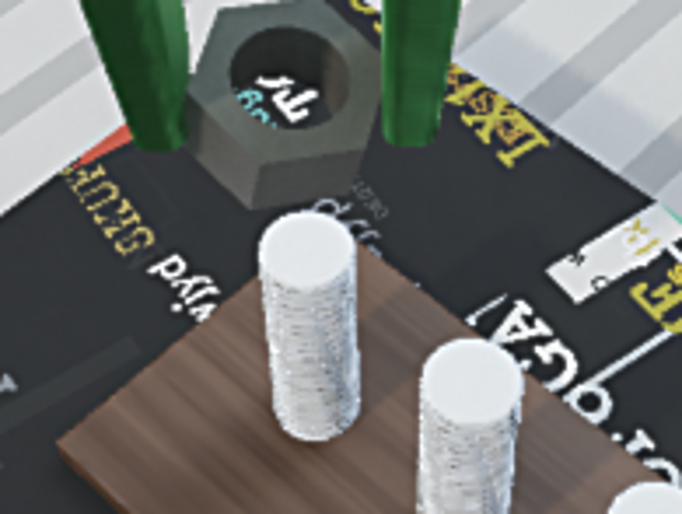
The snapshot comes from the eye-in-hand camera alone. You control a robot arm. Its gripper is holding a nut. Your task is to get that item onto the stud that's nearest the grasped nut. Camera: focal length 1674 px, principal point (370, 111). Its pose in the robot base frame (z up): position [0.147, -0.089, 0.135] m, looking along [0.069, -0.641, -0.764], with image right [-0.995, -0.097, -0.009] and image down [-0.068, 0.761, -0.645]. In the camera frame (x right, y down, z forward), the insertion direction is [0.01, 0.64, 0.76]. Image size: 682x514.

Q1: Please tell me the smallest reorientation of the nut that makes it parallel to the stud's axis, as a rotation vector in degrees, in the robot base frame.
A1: [7, 11, 0]
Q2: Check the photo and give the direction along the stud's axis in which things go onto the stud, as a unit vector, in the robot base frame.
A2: [0.00, 0.00, -1.00]
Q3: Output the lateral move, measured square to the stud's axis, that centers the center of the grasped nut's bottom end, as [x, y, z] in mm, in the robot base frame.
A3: [-1.7, -3.1, 0.0]
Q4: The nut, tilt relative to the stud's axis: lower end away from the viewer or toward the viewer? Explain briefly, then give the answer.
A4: Lower end at (277, 127)
10 mm back along its center line: (290, 78)
If it were straight, that would be at (273, 66)
The difference has a component of 11.4 px toward the viewer
At about 7.16 px/mm, that's 11.4 / 7.16 = 1.6 mm
Its top leans asin(1.6 / 10) = 9° that way, so its lower end points away from the viewer
Answer: away
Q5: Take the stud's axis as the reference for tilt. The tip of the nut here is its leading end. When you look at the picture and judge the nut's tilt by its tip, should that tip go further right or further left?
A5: The tip should go further right.
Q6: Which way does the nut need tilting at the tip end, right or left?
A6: Right
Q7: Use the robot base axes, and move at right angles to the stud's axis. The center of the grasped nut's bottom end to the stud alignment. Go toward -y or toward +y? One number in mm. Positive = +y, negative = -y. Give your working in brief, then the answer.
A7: Move to the right ≈ 2.3 mm, along [-0.98, -0.18, 0.00]
Move away from the viewer ≈ 2.7 mm, along [0.18, -0.98, 0.00]
y: 2.3 × -0.18 + 2.7 × -0.98 = -3.1 mm
Answer: -3.1
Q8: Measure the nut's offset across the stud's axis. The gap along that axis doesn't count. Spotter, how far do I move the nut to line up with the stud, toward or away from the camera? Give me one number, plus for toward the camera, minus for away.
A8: -2.7 mm
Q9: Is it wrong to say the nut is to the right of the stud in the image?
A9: Yes
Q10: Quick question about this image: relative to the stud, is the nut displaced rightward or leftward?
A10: It's displaced leftward.
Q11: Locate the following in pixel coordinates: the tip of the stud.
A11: (306, 247)
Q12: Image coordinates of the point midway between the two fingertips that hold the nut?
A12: (286, 99)
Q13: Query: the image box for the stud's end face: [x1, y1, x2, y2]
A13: [259, 210, 353, 286]
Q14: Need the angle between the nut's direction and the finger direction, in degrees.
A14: 11
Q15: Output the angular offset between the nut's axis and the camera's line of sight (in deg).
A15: 32
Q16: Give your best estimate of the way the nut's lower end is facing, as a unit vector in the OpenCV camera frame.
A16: [-0.17, 0.52, 0.84]
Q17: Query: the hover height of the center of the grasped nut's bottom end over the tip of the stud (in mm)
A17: 26.7
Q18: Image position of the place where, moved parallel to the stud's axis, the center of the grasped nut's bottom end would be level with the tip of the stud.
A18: (289, 267)
